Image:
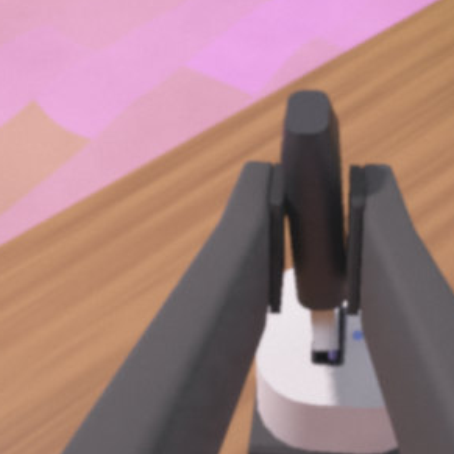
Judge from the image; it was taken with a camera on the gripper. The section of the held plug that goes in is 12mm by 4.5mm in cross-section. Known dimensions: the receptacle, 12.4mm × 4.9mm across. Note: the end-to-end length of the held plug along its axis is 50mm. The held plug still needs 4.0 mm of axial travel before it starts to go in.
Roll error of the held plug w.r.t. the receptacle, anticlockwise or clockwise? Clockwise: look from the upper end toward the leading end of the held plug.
anticlockwise

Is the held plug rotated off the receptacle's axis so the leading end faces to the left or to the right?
right

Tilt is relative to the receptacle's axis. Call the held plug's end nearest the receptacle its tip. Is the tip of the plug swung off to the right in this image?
Yes.

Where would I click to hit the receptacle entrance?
(329, 334)

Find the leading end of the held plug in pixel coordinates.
(326, 323)

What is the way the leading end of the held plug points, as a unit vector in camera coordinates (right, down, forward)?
[0.05, 0.79, 0.61]

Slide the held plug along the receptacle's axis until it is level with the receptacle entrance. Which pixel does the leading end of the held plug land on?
(325, 336)

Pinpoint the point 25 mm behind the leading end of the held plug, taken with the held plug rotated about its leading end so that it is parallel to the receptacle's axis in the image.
(330, 228)

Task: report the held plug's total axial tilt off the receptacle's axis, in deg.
5
